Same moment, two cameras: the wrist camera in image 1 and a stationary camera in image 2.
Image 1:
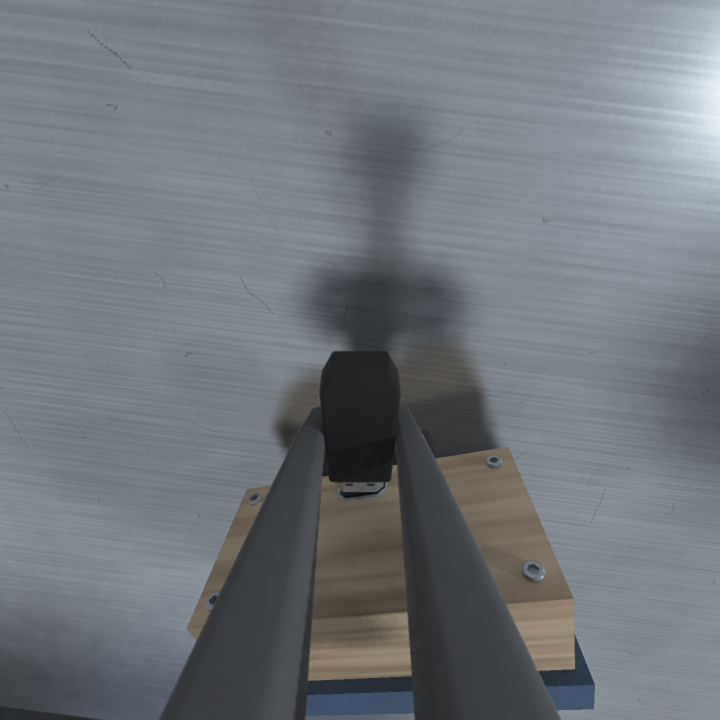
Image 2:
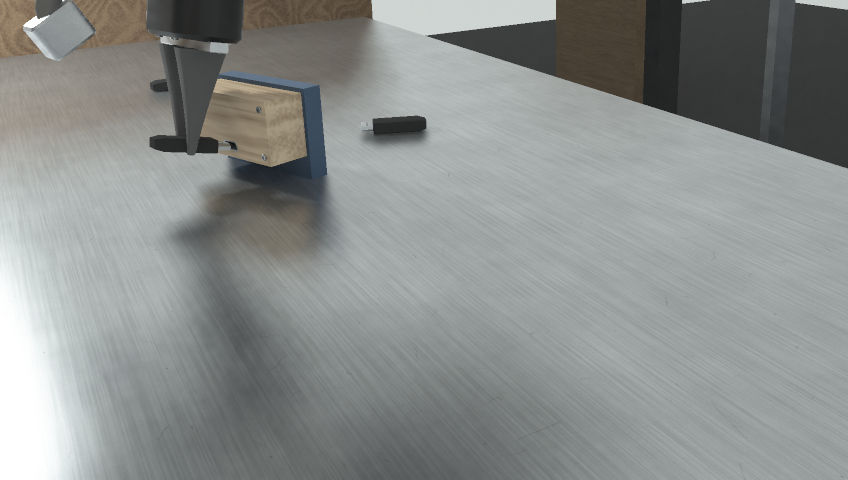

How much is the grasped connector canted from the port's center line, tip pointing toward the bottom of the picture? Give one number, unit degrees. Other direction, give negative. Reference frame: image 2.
17
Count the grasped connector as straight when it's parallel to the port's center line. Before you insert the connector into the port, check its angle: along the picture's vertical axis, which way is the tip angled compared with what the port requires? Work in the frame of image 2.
Down
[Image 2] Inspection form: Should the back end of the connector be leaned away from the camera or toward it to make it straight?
The back end should be leaned 13° toward the camera.
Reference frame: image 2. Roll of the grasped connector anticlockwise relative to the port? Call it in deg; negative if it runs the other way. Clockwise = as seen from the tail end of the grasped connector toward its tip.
2
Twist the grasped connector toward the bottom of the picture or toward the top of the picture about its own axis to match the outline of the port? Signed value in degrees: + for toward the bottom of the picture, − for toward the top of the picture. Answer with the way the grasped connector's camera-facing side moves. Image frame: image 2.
2
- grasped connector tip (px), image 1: (360, 485)
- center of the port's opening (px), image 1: (361, 489)
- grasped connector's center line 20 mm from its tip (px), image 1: (360, 445)
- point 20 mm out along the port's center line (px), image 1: (341, 440)
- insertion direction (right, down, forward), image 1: [0.28, 0.85, 0.45]
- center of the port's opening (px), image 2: (230, 145)
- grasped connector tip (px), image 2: (227, 145)
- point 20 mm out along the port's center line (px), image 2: (205, 152)
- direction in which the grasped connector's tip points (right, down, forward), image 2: [0.86, -0.01, 0.52]
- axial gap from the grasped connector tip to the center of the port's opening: 2 mm
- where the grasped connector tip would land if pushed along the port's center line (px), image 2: (230, 145)
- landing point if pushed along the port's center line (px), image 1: (361, 490)
